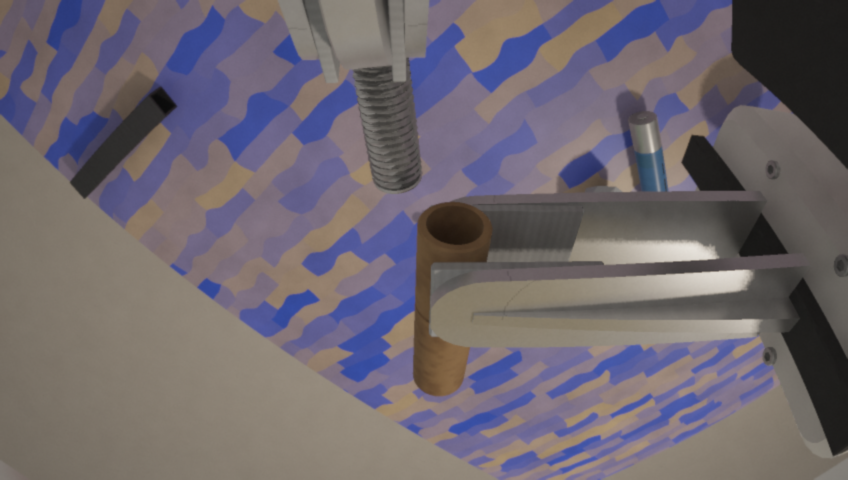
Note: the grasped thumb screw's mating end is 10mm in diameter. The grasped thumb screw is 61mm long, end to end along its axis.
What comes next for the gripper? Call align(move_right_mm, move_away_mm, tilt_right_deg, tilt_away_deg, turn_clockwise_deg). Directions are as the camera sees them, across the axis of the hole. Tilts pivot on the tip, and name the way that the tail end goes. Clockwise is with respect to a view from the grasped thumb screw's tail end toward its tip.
align(11.3, -8.9, 6, 3, 0)
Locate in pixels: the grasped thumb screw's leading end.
(397, 178)
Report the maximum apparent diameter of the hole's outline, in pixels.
58
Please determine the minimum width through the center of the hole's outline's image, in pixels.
39
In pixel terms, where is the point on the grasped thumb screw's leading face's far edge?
(399, 163)
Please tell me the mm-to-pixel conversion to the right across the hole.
5.4
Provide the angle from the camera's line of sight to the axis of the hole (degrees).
48
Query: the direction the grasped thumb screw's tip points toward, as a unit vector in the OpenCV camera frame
[0.09, 0.68, 0.73]
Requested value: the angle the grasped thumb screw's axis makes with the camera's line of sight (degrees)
51
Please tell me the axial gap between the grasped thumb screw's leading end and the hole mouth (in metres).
0.003
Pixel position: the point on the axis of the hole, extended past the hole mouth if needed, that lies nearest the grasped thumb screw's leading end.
(456, 210)
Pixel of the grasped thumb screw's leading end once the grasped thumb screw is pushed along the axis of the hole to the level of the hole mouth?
(397, 191)
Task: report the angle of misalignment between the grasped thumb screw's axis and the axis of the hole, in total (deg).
7
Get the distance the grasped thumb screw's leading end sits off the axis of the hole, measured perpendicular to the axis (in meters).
0.014
